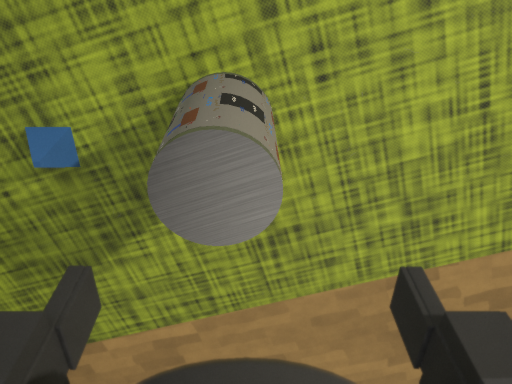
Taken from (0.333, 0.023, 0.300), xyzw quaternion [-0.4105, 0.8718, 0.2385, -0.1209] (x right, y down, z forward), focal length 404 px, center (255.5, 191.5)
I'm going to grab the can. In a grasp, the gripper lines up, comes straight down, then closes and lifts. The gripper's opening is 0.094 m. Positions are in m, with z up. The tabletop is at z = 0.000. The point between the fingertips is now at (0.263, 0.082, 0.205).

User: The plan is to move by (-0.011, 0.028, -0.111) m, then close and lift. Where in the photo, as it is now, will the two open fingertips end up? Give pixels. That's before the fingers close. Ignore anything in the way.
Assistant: (141, 184) and (302, 185)

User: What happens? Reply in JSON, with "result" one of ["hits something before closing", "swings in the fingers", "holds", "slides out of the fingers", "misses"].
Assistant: {"result": "holds"}

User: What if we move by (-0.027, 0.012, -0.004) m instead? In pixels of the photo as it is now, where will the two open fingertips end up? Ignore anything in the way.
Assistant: (138, 336) and (398, 336)

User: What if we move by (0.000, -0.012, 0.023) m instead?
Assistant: (97, 330) and (461, 329)

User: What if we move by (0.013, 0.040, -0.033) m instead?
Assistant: (33, 257) and (266, 257)
